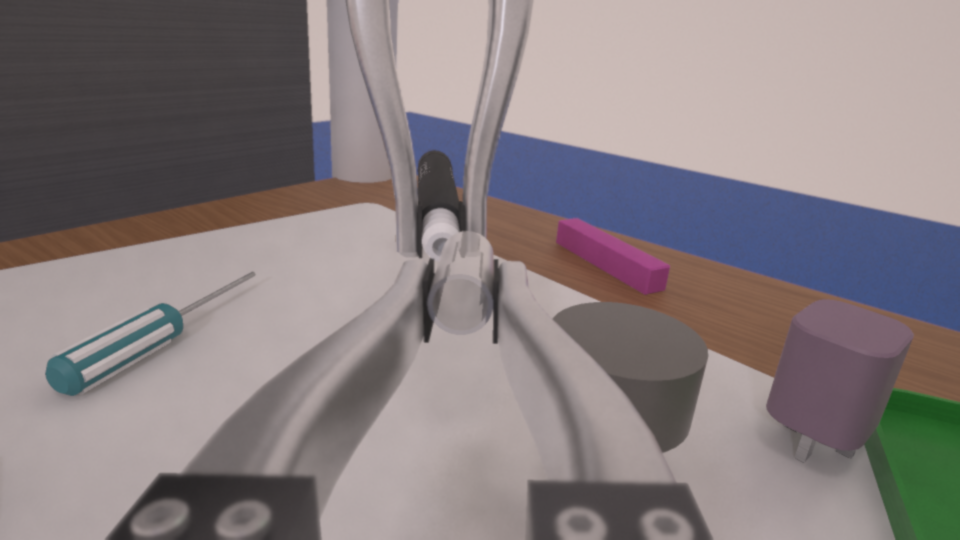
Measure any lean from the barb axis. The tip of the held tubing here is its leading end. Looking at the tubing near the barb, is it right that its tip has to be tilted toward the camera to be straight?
Yes

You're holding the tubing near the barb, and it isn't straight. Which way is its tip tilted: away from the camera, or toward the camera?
away

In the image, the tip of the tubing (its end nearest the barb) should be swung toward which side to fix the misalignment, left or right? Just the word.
left

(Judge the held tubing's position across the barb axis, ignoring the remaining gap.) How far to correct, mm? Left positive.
7 mm
